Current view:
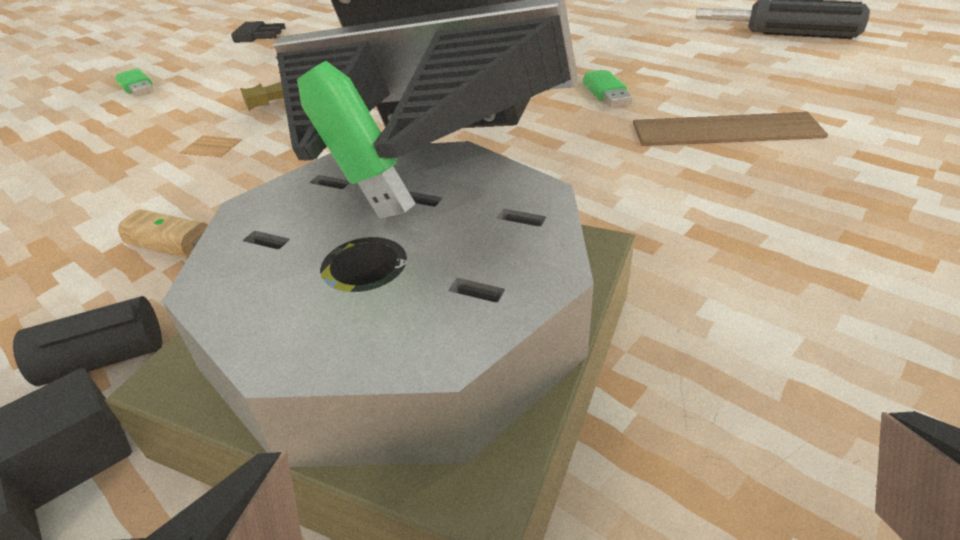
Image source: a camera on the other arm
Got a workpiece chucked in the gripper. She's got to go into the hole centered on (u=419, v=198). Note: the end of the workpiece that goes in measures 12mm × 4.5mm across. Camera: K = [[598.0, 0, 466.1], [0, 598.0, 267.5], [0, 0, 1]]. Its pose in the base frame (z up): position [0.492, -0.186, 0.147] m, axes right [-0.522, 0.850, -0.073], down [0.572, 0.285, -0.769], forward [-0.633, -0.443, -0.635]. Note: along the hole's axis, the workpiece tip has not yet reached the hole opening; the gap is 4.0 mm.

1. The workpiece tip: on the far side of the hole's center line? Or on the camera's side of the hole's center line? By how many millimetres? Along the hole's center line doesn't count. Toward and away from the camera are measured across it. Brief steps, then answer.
Tip at [397, 211], hole at [419, 198]
Gap along the axis ≈ 4.0 mm
Pushed straight in, it lands at [399, 224]
Its miss has a component of 22.2 px towards the camera
Scale that way ≈ 1.96 px/mm
Offset = 22.2 / 1.96 = 11.3 mm
So: camera's side, 11.3 mm
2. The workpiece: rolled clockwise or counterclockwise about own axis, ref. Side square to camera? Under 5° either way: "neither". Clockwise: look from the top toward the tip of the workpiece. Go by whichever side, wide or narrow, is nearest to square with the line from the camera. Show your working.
Across its tip, its midline runs from [392, 216] to [402, 207]
Square to the camera, that would run from [390, 216] to [404, 207]
So it's rolled about 35° counterclockwise
So: counterclockwise
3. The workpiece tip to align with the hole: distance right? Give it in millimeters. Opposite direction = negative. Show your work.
Tip at [397, 211], hole at [419, 198]
Gap along the axis ≈ 4.0 mm
Pushed straight in, it lands at [399, 224]
Its miss has a component of 23.8 px left
Scale that way ≈ 3.56 px/mm
Offset = 23.8 / 3.56 = 6.7 mm
So: 6.7
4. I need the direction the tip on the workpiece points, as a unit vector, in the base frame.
[0.01, 0.49, -0.87]
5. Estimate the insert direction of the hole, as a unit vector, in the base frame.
[0.00, 0.00, -1.00]
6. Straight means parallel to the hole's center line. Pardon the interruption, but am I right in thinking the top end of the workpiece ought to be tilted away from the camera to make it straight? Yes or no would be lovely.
No
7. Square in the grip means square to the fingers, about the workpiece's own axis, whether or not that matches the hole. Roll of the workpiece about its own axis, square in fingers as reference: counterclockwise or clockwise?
clockwise
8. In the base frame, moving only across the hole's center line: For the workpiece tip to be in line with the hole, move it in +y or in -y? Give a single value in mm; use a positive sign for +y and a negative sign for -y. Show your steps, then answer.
Move right ≈ 6.7 mm, along [-0.65, 0.76, 0.00]
Move away from the camera ≈ 11.3 mm, along [-0.76, -0.65, 0.00]
y: 6.7 × 0.76 + 11.3 × -0.65 = -2.3 mm
So: -2.3
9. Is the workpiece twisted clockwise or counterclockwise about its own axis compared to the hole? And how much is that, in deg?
clockwise, 12°
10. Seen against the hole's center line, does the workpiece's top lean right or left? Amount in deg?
left, 21°
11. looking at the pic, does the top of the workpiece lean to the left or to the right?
left
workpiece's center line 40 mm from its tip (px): [314, 75]
